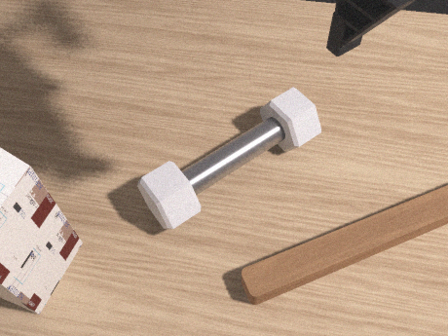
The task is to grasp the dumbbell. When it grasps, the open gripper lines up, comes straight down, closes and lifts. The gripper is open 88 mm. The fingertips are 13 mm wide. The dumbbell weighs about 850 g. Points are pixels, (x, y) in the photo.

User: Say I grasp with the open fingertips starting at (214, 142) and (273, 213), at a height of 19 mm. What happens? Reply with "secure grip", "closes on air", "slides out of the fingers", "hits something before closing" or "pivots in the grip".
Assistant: secure grip
